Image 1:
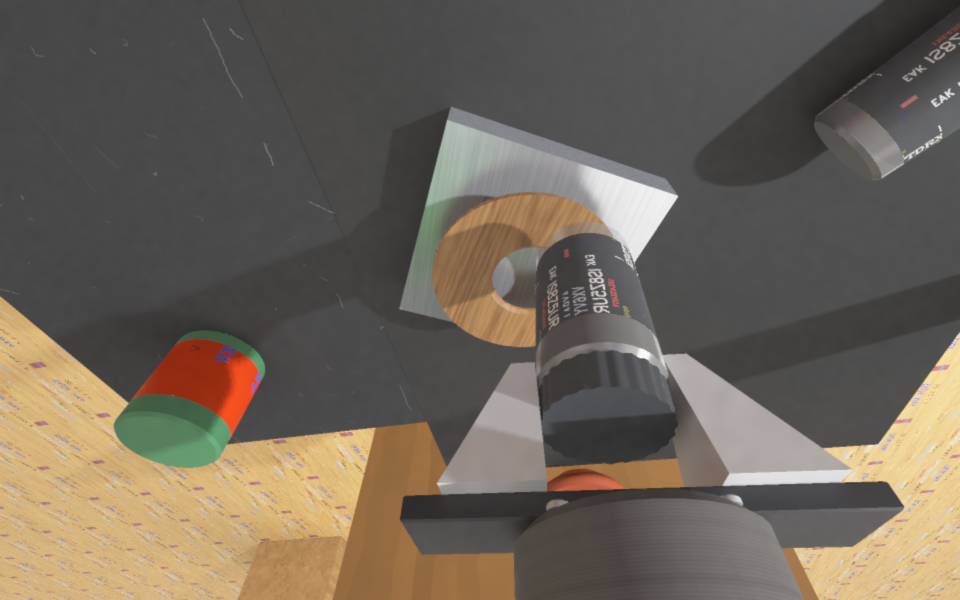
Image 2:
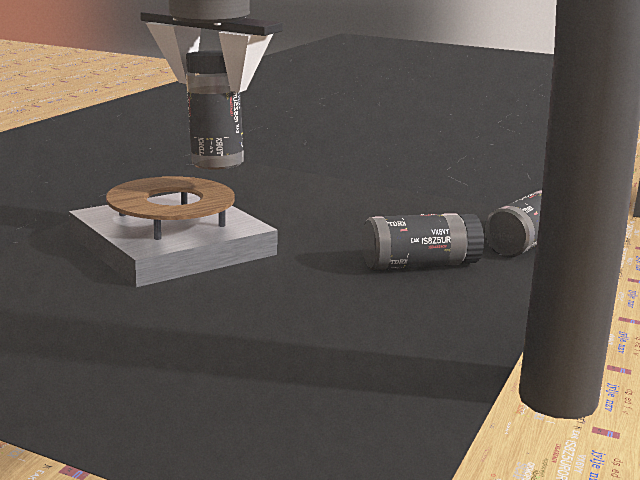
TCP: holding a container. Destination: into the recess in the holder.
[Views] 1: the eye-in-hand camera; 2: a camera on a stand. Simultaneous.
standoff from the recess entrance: 22 mm
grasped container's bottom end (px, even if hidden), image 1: (582, 259)
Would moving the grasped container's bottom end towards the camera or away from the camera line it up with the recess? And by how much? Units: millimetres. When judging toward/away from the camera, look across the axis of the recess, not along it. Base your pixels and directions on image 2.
towards, 9 mm
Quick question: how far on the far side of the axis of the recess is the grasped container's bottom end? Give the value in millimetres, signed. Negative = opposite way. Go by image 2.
9
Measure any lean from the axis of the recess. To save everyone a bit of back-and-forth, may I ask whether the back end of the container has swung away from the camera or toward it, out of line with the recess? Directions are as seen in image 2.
Away
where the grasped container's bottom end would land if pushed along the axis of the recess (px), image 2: (218, 192)
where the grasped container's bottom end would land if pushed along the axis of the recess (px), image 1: (574, 232)
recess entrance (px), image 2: (173, 195)
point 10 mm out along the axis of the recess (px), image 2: (173, 182)
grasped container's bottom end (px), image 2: (218, 163)
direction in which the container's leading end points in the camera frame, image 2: [0.02, 0.95, 0.32]
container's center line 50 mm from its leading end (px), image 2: (214, 95)
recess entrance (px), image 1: (531, 282)
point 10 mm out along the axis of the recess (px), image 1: (532, 295)
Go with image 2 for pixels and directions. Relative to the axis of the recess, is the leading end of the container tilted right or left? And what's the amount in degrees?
right, 3°
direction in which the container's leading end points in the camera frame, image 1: [0.09, -0.64, 0.77]
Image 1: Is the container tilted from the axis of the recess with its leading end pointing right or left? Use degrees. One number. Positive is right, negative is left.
4
